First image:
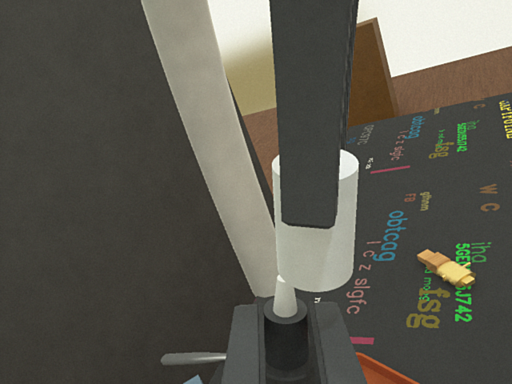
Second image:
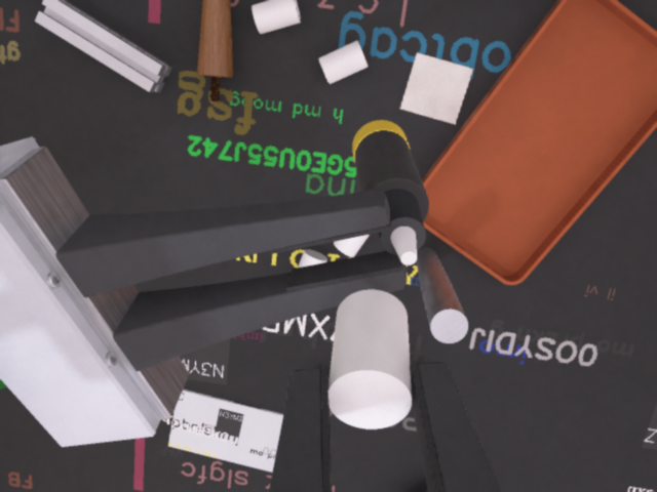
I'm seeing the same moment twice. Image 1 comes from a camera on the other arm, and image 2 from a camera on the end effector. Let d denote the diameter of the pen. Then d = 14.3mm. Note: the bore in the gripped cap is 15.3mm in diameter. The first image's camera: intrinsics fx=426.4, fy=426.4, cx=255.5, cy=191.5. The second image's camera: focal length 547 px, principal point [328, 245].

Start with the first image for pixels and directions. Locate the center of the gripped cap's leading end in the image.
[314, 267]
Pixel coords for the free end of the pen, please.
[284, 277]
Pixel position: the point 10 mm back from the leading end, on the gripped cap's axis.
[314, 233]
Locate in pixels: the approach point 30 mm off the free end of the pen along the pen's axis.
[283, 179]
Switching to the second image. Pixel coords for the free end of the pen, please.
[408, 258]
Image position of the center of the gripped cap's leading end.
[371, 317]
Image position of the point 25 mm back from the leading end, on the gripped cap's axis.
[369, 389]
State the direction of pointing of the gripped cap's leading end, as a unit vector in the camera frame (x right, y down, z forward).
[0.09, -0.53, 0.84]
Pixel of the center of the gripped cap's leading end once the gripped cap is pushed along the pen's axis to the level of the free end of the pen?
[368, 289]
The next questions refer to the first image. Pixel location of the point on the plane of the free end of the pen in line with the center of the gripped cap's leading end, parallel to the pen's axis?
[314, 306]
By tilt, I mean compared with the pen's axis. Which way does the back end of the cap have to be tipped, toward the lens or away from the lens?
Away from the lens
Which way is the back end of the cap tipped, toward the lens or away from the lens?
Toward the lens
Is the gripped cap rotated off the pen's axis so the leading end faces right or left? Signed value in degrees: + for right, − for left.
+1.1
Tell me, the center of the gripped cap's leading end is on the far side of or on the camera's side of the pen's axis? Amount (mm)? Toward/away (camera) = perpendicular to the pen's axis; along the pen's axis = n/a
camera's side, 12 mm
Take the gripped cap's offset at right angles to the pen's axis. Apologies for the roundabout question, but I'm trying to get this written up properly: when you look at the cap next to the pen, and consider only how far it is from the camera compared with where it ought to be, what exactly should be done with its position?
Move it farther from the camera
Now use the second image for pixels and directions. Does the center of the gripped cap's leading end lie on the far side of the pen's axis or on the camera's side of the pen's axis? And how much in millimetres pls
far side, 8 mm
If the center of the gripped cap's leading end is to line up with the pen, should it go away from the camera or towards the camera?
towards
